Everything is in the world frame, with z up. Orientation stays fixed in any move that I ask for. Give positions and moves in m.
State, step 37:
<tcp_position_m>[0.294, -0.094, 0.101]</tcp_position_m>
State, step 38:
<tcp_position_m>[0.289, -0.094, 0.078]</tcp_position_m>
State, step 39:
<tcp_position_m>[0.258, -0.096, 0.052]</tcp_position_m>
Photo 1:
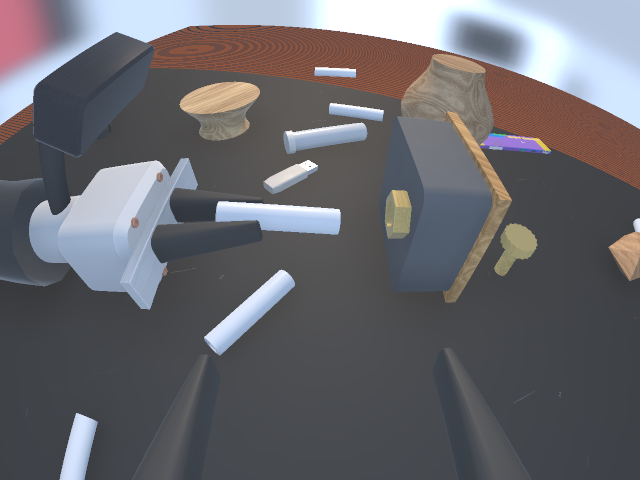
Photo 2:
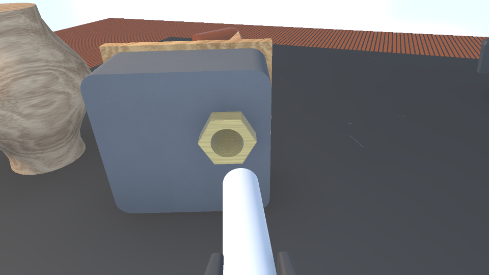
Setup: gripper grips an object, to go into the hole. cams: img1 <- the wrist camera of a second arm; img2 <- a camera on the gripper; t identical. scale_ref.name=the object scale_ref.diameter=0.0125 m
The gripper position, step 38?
[0.289, -0.094, 0.078]
